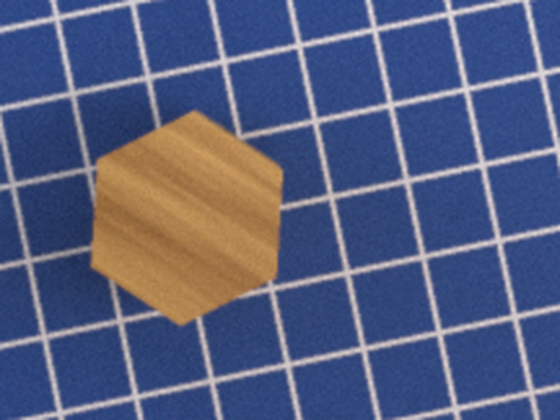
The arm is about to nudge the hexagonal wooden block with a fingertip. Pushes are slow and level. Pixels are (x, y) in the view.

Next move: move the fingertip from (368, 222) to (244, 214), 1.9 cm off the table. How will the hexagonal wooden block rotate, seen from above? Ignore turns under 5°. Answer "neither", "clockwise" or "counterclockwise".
neither
